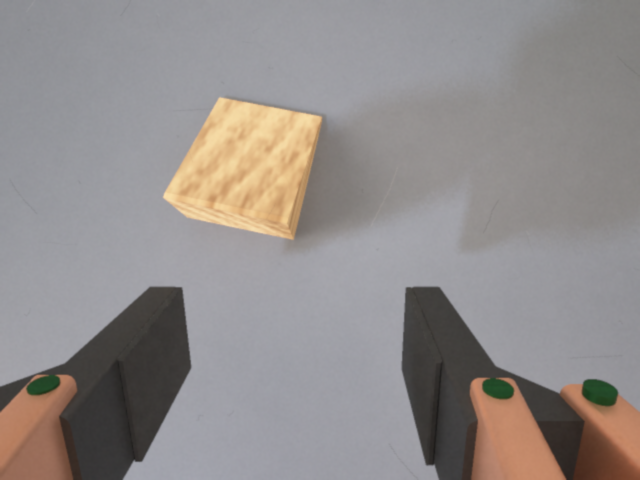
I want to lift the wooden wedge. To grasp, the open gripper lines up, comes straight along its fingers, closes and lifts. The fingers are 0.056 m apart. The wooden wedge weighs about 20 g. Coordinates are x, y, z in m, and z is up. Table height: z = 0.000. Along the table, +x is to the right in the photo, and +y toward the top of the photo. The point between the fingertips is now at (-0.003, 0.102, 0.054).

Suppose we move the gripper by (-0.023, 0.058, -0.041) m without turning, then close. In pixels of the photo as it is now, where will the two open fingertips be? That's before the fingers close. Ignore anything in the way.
(173, 175) and (320, 174)

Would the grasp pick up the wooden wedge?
Yes

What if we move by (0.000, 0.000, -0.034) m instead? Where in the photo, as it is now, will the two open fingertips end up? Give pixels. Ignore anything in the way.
(219, 330) and (387, 330)
